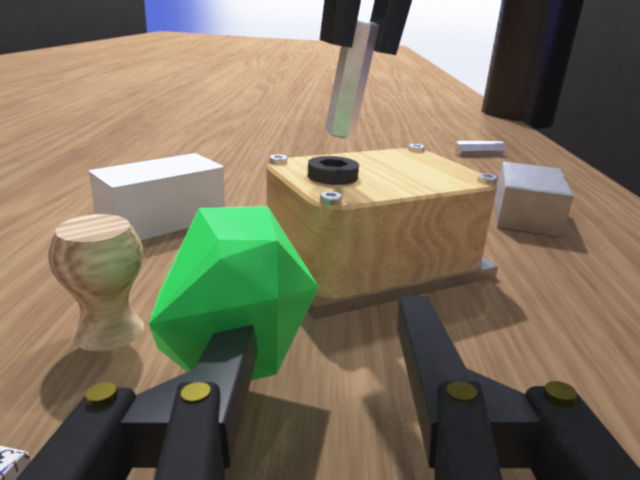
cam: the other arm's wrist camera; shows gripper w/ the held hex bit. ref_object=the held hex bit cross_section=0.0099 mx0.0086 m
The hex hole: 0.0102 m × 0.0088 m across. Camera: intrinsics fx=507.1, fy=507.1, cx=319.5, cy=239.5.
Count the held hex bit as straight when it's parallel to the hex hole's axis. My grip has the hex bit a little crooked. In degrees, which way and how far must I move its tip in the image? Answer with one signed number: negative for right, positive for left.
-8°

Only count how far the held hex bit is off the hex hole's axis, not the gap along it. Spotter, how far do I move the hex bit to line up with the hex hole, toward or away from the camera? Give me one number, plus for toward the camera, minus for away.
-2 mm

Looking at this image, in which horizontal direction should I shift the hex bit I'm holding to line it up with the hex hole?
To the left.

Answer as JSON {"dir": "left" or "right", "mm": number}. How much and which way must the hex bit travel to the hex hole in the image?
{"dir": "left", "mm": 1}
